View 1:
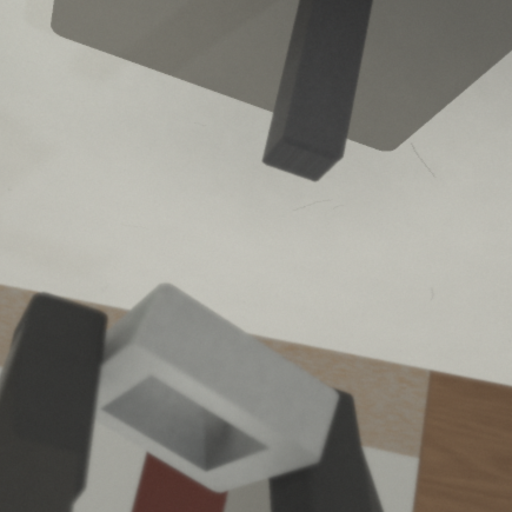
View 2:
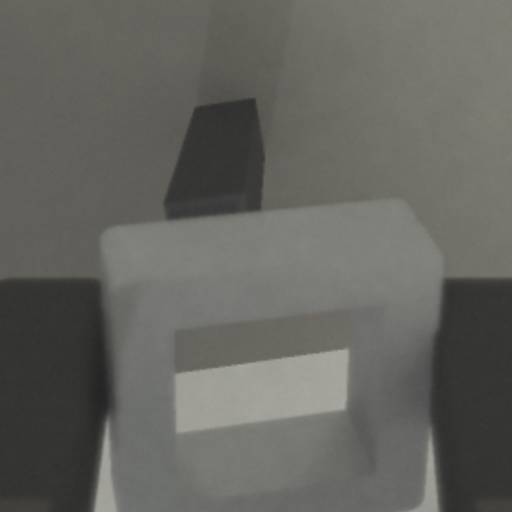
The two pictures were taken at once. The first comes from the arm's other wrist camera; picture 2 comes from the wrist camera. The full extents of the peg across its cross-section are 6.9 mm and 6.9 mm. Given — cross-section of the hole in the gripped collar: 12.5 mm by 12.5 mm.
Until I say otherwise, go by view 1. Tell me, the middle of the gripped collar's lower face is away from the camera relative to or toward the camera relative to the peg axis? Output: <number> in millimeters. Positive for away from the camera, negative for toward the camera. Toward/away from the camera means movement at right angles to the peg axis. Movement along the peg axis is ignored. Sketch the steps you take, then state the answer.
View 1: leading end at x=206, y=367, peg at x=300, y=163
View 2: leading end at x=256, y=342, peg at x=210, y=238
Let g be the gap along the axis, d the offset away from view 1's camera, and s the offset to the right in view 1
s ≈ -4.8 mm
In view 1 it looks 21.0 mm out along the axis: 0.88 g + 0.47 d + 0.01 s = 21.0
In view 2 it looks 6.0 mm out along the axis: 0.34 g - 0.78 d + 0.53 s = 6.0
Solving: g = 24.1 mm, d = -0.4 mm
=> -0.4
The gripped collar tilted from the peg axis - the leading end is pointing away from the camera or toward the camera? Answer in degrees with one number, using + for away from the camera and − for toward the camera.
15
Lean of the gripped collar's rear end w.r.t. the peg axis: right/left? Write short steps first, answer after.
Leading end at x=206, y=367
10 mm back along its center line: x=166, y=460
If it were straight, that would be at x=181, y=472
The difference has a component of 16.5 px left
At about 11.03 px/mm, that's 16.5 / 11.03 = 1.5 mm
Its rear end leans asin(1.5 / 10) = 9° that way, so its leading end points right
=> Left
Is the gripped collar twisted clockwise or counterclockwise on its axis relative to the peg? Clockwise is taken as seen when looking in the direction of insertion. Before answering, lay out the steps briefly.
Across its leading end, its midline runs from x=123, y=314 to x=286, y=417
Matched to the peg, that would run from x=118, y=320 to x=293, y=413
So it's rolled about 9° clockwise
=> Clockwise
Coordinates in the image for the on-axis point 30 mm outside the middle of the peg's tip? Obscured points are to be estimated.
x=241, y=440
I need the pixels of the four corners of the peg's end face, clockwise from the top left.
x=284, y=143, x=336, y=161, x=315, y=181, x=266, y=165
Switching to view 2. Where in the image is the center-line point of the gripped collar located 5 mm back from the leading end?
x=274, y=389
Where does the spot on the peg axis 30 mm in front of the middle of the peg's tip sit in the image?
x=178, y=408
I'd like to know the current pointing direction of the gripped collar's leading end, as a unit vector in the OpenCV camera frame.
[-0.25, -0.39, 0.89]
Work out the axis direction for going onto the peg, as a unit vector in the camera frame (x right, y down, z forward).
[-0.01, -0.23, 0.97]
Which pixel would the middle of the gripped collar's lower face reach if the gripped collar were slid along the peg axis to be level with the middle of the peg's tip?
x=263, y=221
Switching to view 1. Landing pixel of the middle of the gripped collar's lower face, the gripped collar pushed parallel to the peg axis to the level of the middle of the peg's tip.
x=257, y=152
